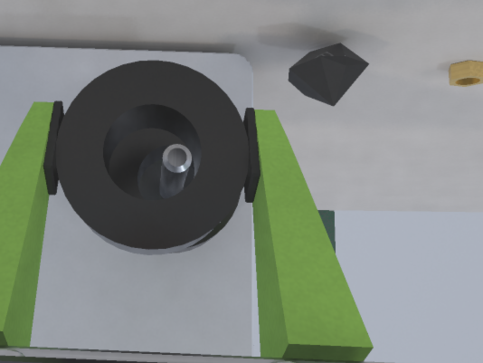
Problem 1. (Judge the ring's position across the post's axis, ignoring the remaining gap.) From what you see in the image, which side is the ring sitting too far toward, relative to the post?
The left

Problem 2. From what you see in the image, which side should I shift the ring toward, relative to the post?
The right

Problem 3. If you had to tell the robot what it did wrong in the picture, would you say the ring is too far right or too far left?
I'd say it's too far left.

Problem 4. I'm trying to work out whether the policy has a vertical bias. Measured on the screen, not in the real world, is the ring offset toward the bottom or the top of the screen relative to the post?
Bottom

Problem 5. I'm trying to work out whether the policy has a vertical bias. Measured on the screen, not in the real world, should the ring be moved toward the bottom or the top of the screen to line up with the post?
Top
